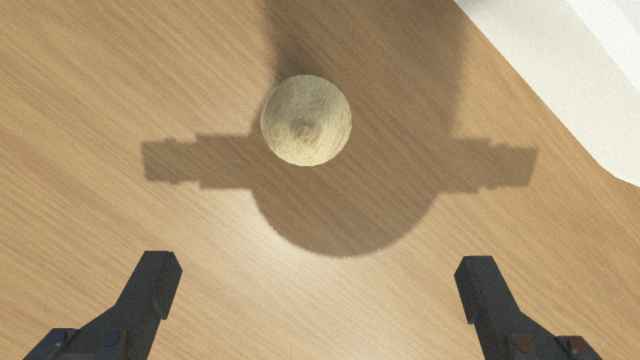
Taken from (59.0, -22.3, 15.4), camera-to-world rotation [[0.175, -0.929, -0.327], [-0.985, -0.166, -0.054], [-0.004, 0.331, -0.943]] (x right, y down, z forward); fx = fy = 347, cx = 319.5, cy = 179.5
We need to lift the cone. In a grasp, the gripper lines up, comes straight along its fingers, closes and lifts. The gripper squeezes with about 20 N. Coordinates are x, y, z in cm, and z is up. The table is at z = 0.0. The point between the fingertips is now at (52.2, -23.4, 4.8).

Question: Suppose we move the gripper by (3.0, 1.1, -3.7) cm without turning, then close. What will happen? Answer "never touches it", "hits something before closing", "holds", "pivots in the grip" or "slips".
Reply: slips

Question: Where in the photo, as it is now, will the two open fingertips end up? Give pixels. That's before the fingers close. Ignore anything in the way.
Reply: (188, 150) and (421, 153)

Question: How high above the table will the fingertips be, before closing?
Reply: 1.1 cm

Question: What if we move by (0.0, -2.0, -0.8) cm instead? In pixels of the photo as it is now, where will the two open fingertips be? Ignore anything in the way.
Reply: (240, 257) and (501, 261)

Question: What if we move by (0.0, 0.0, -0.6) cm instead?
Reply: (185, 251) and (451, 255)
